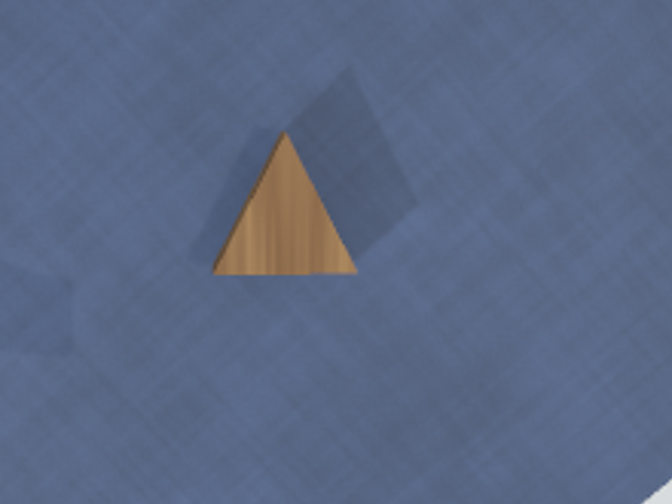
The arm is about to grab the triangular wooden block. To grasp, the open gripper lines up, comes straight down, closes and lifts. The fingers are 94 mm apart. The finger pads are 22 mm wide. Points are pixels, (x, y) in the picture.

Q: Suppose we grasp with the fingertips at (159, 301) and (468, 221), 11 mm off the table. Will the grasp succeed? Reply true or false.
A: true
